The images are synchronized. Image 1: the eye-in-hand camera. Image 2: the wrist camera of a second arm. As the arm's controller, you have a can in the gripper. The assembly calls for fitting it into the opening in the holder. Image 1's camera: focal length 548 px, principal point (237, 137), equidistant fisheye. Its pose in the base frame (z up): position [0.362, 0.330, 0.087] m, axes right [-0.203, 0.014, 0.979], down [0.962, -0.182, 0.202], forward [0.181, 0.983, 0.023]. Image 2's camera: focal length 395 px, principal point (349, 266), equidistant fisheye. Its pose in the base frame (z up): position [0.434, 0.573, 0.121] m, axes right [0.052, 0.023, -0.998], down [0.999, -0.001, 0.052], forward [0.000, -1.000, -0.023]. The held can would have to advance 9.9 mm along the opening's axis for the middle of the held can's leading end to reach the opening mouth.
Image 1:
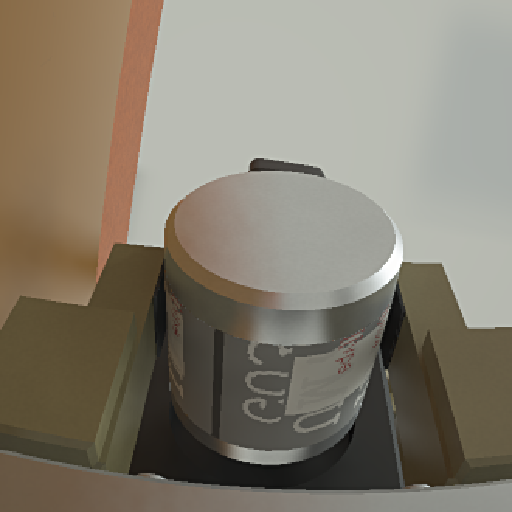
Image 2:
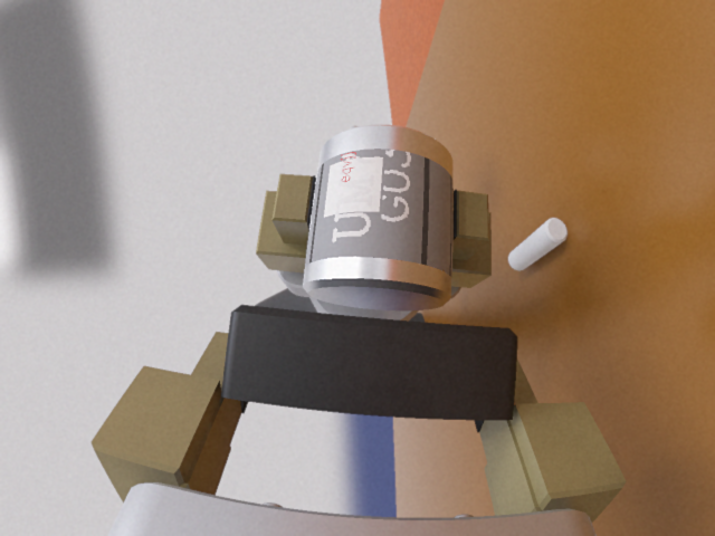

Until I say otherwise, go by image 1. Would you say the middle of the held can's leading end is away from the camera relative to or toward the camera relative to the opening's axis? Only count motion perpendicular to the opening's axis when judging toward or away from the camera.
toward
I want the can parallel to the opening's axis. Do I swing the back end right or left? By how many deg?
0.1° left
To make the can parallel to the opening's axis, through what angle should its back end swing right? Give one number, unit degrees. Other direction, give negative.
-0.1
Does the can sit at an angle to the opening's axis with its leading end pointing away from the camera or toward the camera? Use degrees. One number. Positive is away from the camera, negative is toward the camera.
-0.4
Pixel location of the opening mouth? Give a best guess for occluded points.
(263, 410)
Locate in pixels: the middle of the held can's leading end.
(265, 390)
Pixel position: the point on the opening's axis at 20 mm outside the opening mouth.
(269, 362)
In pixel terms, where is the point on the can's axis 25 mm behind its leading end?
(274, 321)
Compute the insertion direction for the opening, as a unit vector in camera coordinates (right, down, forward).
[-0.05, 0.91, 0.41]
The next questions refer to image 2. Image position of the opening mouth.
(373, 330)
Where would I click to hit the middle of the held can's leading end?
(376, 300)
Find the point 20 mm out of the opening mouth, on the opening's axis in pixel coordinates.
(378, 270)
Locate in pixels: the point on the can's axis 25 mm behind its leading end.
(381, 228)
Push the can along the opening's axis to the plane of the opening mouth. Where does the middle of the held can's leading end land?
(373, 330)
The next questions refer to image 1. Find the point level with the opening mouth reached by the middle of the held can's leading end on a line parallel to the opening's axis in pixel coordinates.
(262, 413)
